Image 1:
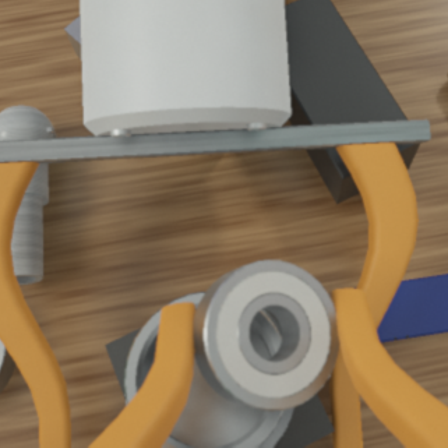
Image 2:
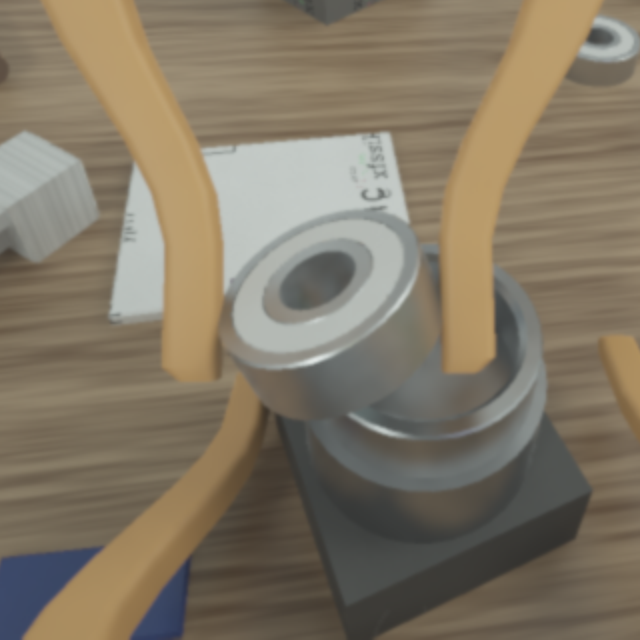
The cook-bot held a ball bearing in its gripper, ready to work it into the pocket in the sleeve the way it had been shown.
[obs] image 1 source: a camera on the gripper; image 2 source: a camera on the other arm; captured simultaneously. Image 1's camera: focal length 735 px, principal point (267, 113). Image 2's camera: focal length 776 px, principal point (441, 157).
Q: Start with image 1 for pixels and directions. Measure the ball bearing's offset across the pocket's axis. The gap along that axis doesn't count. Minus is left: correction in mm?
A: -11.5 mm
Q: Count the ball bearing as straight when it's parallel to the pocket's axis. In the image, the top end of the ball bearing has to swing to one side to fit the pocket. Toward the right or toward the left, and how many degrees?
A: Toward the left, 20.4°
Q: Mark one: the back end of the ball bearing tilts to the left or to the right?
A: right
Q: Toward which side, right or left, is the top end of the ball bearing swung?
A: right
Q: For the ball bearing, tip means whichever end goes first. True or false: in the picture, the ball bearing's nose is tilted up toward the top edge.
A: True
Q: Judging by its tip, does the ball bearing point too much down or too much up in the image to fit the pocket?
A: up
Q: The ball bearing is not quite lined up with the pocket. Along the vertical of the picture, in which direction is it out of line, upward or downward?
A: Upward
